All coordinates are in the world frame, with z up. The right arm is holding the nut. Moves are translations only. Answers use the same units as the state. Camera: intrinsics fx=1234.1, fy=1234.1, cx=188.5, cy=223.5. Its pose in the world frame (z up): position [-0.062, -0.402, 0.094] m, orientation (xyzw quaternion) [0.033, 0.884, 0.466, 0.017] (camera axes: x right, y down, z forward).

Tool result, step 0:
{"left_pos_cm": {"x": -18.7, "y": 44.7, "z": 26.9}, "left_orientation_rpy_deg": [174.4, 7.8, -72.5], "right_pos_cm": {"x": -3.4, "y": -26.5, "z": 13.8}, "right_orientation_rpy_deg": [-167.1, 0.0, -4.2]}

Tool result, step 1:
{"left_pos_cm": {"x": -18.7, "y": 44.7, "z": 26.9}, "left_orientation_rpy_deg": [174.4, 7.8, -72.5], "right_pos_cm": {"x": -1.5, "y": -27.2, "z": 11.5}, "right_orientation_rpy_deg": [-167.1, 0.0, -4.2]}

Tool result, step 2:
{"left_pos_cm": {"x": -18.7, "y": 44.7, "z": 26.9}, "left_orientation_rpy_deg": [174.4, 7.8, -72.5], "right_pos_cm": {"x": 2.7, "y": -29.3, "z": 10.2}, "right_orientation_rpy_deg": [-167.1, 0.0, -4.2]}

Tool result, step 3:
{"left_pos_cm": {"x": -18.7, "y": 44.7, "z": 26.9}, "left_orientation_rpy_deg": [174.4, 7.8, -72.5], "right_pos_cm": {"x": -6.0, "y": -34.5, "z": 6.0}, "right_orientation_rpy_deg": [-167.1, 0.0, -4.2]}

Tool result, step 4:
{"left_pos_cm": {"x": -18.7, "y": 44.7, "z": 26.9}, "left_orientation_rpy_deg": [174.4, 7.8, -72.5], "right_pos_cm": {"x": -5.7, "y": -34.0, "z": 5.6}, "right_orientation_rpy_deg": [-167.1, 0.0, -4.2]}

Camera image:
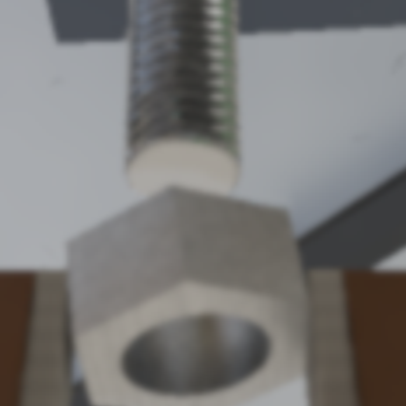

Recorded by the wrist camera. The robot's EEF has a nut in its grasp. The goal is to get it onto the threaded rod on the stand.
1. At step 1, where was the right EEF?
{"x": -1.5, "y": -27.2, "z": 11.5}

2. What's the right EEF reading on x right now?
-5.7 cm
